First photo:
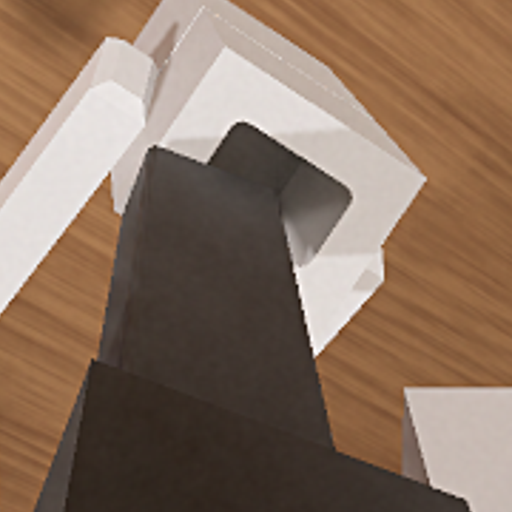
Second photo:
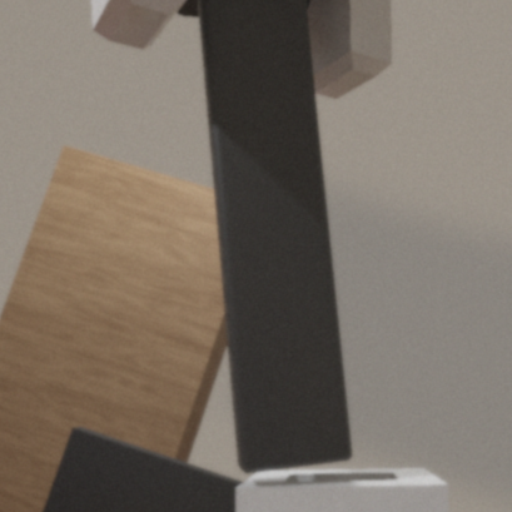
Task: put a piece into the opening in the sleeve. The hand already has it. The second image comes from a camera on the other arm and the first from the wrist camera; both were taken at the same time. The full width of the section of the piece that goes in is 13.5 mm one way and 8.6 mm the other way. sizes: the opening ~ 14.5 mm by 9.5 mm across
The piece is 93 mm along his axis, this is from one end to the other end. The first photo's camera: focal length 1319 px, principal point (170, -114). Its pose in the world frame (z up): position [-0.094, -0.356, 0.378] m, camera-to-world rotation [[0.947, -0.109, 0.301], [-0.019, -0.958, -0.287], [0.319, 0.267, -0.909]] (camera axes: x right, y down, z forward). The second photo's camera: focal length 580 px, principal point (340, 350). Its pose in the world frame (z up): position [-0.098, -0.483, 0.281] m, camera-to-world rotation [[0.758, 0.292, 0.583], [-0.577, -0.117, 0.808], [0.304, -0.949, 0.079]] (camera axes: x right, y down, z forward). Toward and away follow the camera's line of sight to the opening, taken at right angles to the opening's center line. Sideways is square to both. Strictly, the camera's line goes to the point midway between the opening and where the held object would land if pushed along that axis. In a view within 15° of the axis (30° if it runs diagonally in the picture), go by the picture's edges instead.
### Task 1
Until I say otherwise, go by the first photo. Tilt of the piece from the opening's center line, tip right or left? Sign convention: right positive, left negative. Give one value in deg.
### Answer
4
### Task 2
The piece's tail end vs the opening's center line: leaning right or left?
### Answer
left
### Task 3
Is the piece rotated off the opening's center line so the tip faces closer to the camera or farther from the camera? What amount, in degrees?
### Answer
farther, 3°
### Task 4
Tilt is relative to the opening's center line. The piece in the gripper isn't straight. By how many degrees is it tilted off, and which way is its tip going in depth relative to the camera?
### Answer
3°, tip away from the camera
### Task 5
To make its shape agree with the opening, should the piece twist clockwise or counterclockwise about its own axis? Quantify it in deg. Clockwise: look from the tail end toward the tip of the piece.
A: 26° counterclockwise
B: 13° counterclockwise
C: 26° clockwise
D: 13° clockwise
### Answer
D
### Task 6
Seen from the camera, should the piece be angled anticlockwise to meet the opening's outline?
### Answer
No
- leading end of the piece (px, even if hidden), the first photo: (199, 206)
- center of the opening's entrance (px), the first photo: (271, 194)
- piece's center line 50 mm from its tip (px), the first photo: (204, 455)
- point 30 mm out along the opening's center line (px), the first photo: (329, 316)
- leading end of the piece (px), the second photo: (294, 464)
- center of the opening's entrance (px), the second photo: (341, 476)
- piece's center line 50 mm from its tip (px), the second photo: (257, 80)
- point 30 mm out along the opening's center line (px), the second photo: (338, 254)
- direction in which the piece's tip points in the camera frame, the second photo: [0.10, 0.99, -0.08]
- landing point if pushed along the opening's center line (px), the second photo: (294, 481)
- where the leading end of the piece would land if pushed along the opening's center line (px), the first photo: (197, 199)
